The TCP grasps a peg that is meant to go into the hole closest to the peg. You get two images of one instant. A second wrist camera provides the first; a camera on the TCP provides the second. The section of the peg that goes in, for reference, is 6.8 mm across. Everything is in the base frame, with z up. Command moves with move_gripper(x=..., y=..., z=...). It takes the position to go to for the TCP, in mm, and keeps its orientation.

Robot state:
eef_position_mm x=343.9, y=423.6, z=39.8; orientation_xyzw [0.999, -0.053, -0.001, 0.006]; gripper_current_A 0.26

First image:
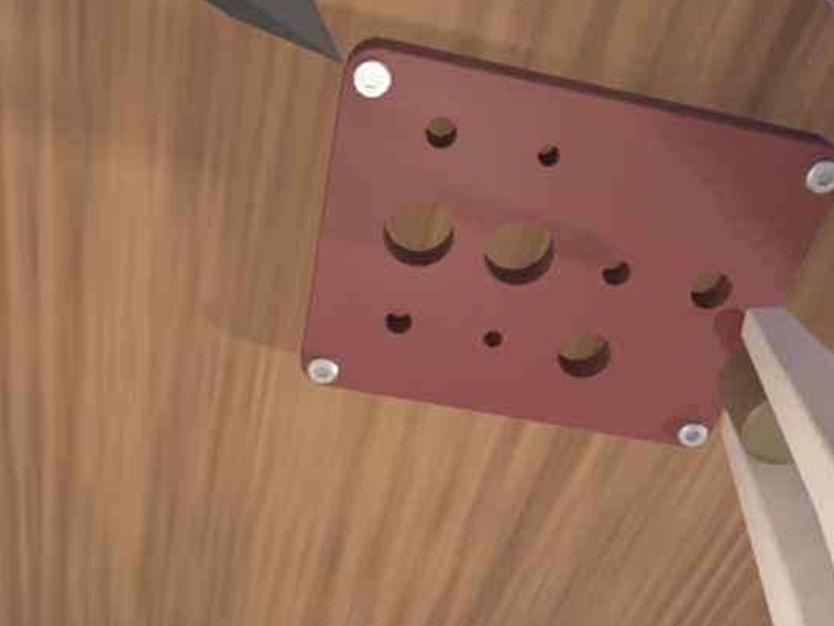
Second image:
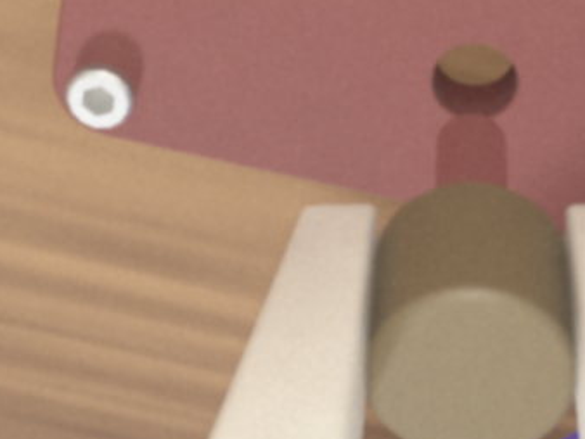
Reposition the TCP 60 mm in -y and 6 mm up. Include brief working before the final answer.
Now at x=343.9, y=423.6, z=39.8
Move by x=0.0, y=-60.0, z=6.0
x: 343.9 + 0.0 = 343.9
y: 423.6 - 60.0 = 363.6
z: 39.8 + 6.0 = 45.8
Answer: move_gripper(x=343.9, y=363.6, z=45.8)
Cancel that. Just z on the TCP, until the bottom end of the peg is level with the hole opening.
move_gripper(x=343.9, y=423.6, z=27.5)
